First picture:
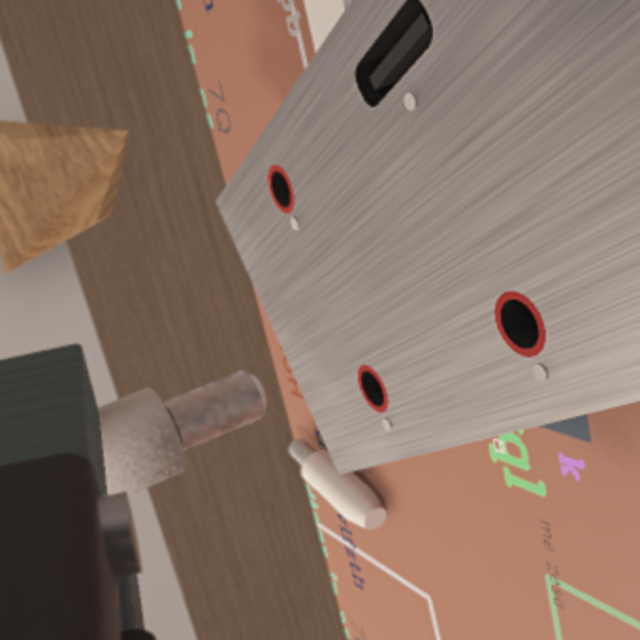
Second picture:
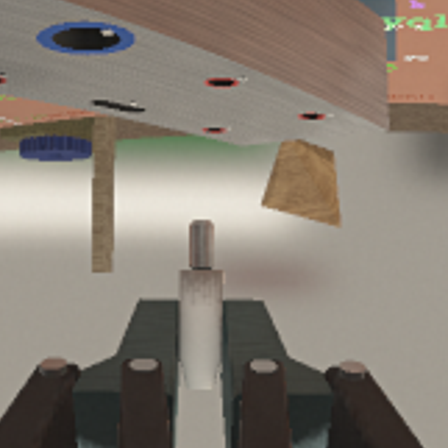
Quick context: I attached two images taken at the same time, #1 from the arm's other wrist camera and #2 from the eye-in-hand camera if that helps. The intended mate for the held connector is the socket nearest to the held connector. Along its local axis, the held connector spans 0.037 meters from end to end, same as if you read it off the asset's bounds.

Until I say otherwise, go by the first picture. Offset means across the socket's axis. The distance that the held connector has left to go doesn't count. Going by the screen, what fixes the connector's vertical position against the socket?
Bring it lower

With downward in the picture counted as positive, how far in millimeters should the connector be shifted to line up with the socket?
+4.2 mm

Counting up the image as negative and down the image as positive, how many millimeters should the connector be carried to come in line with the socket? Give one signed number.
+4.2 mm

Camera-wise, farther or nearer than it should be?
Nearer

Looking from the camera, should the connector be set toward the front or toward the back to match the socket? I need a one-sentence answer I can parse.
It should be set toward the back.
